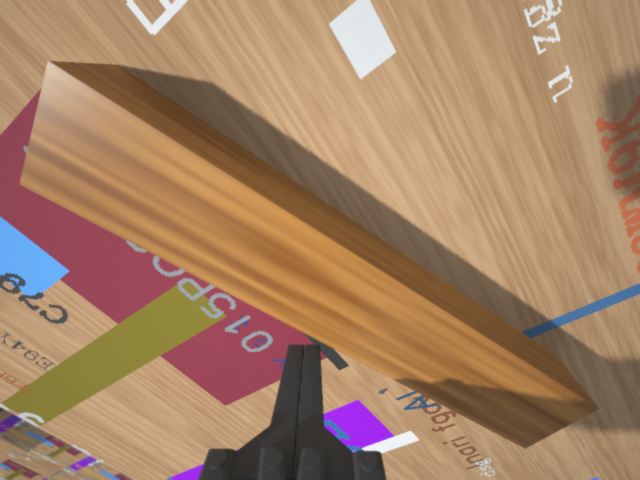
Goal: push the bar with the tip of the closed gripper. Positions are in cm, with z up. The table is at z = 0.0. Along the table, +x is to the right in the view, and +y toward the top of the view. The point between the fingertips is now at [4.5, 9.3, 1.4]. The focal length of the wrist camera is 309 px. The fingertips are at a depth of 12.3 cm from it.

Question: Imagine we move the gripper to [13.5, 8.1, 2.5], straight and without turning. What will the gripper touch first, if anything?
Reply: The bar
